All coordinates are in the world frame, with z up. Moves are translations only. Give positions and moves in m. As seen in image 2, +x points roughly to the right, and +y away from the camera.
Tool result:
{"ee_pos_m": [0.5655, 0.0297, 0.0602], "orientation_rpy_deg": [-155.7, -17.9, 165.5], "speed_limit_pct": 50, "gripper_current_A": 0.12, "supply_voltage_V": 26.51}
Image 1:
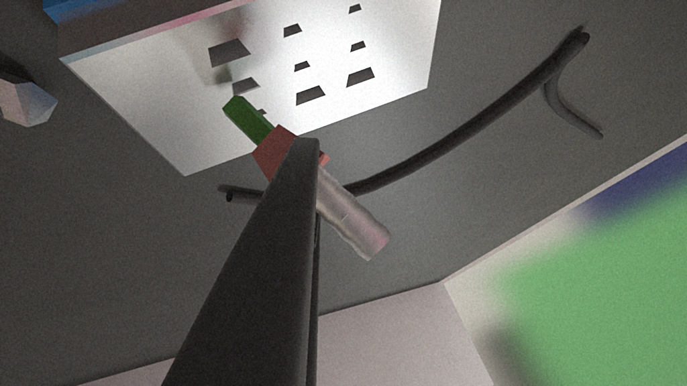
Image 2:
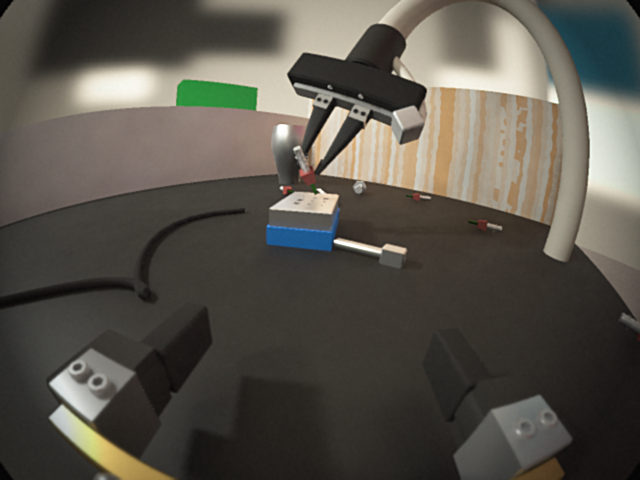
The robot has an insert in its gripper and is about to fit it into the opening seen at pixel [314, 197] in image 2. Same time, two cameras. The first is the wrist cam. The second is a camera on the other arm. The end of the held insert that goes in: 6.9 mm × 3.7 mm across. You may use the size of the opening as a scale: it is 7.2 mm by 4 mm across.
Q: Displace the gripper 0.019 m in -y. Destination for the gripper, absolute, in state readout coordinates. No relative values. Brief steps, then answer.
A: Now at [0.5655, 0.0297, 0.0602]
Move by [0.0000, -0.0190, 0.0000]
x: 0.5655 + 0.0000 = 0.5655
y: 0.0297 - 0.0190 = 0.0107
z: 0.0602 + 0.0000 = 0.0602
Answer: [0.5655, 0.0107, 0.0602]
